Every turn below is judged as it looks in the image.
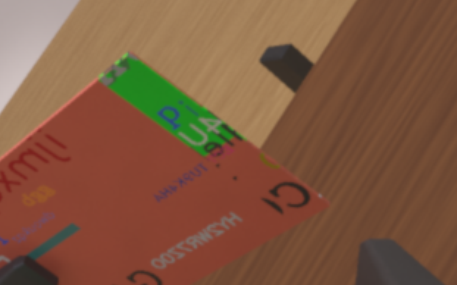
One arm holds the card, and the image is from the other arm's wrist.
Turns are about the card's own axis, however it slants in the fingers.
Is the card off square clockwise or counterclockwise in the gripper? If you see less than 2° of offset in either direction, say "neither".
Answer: Counterclockwise
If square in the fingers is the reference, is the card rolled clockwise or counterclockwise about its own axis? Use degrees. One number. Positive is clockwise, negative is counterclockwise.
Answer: -5
